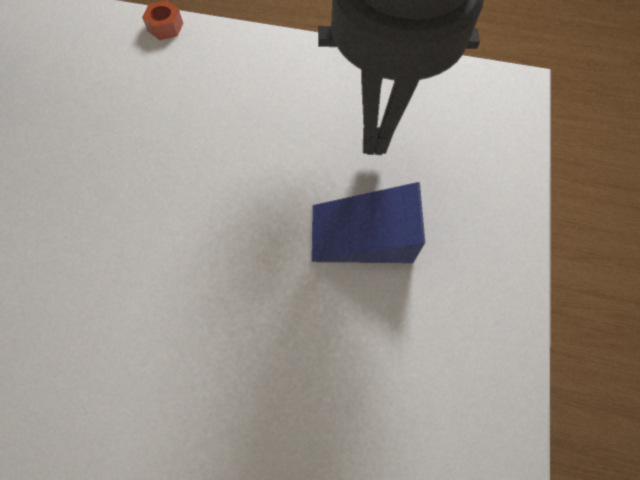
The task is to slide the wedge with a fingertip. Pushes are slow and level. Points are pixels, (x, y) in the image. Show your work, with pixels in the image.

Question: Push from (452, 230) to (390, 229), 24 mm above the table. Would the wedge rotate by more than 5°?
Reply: Center of mass: (378, 226)
Looking along the push, its line passes 6 mm left of the center of mass.
Pushing on the left turns it clockwise.
Answer: Yes
